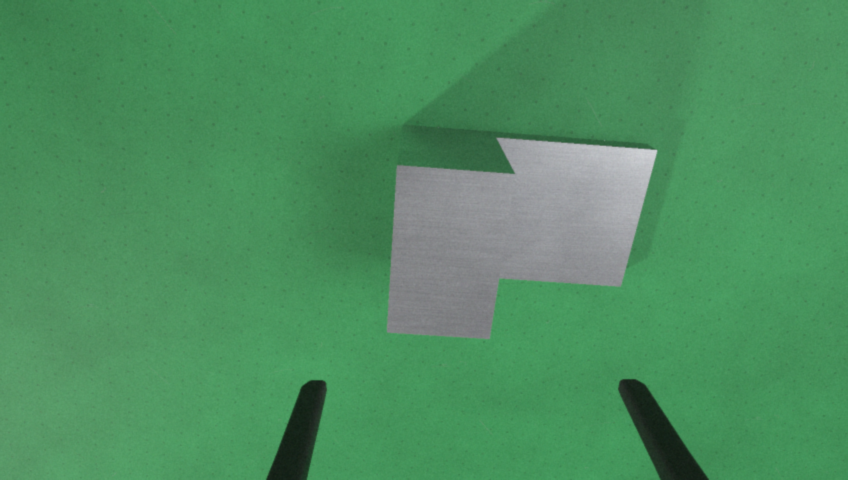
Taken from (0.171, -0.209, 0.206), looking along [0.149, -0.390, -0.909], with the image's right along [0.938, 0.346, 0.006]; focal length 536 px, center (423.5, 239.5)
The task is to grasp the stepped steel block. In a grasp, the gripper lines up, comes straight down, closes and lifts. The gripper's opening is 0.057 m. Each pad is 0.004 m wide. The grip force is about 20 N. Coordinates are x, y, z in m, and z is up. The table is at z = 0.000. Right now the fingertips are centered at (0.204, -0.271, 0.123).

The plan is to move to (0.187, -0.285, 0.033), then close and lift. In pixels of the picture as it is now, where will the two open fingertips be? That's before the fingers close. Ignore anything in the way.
(308, 235) and (470, 234)

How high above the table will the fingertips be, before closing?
0.033 m

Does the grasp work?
No.

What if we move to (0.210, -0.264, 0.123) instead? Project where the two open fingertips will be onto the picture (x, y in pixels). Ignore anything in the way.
(362, 368) and (658, 367)

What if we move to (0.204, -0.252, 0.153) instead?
(329, 431) and (764, 429)

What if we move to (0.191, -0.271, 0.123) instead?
(258, 367) and (556, 366)
